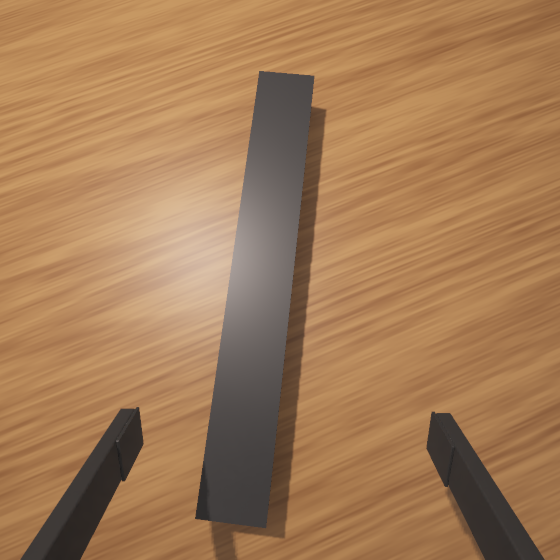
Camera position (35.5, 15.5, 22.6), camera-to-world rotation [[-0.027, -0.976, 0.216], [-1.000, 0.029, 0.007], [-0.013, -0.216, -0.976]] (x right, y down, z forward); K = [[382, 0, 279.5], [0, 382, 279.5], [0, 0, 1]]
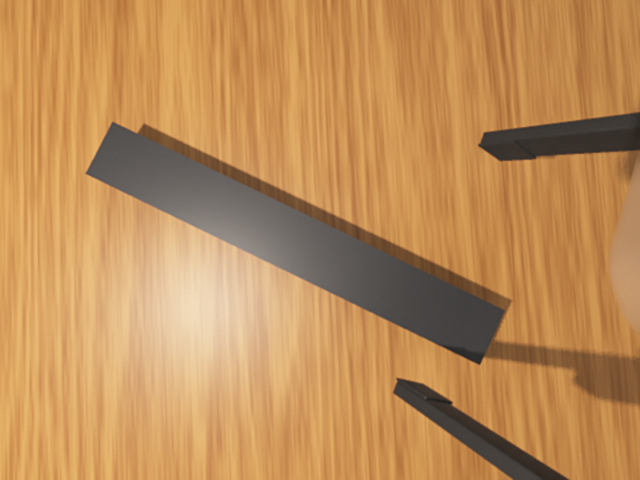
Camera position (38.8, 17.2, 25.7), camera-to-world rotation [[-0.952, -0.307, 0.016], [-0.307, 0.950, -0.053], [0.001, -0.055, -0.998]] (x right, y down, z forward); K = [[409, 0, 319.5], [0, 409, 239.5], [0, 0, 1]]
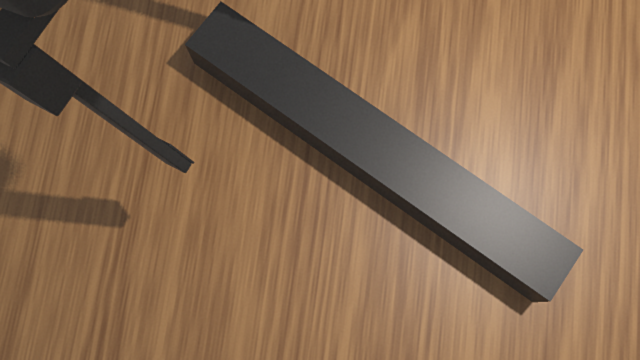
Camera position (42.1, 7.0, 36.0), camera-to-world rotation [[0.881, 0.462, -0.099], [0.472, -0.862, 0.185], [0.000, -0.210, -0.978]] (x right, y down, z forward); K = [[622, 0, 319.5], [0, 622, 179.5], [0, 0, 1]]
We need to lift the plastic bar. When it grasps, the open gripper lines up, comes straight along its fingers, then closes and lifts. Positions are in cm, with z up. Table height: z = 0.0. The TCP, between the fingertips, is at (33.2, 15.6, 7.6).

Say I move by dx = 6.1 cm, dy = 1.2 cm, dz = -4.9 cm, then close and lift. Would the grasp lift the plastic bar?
Yes.
